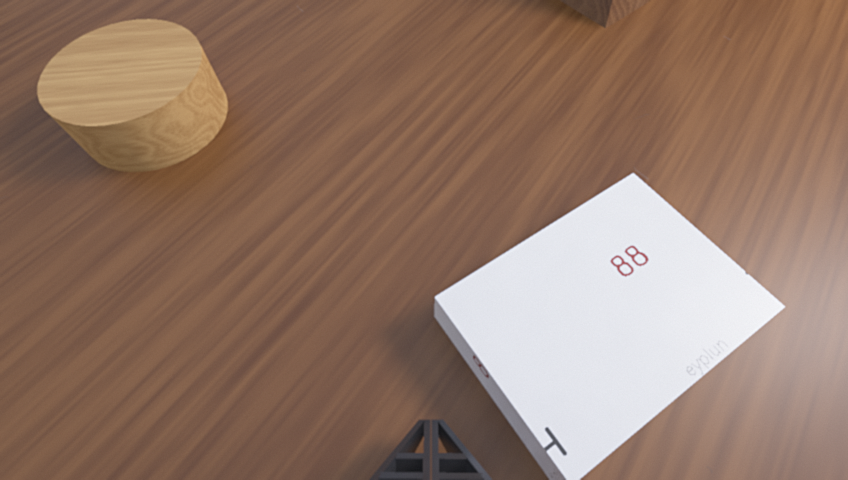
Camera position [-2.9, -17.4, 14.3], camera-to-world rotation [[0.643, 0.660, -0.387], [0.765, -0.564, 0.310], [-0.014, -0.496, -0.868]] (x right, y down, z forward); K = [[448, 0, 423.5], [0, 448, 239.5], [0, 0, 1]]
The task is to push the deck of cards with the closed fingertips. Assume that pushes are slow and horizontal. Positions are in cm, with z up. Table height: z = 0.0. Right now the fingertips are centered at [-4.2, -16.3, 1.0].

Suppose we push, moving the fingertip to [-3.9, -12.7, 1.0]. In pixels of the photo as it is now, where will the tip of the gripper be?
[528, 350]

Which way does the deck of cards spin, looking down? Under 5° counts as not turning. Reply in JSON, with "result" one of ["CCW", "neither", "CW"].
{"result": "neither"}
